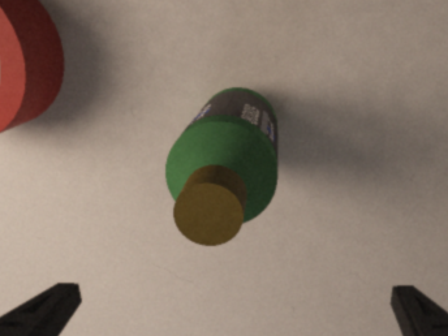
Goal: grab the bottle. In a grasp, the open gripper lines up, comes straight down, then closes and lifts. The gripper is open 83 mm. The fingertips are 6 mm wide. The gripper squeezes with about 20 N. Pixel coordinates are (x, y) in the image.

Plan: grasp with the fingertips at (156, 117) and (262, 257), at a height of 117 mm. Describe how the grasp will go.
It's held firmly, and lifts cleanly.
